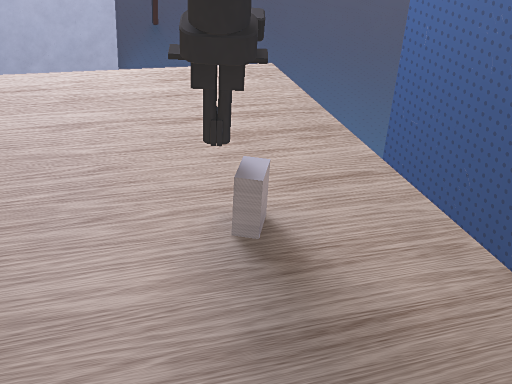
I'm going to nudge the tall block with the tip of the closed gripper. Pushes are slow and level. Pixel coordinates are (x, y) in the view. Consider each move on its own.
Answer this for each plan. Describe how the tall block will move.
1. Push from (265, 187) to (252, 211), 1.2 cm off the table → It slides along with almost no turn.
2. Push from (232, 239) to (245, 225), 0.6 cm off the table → It slides along with almost no turn.
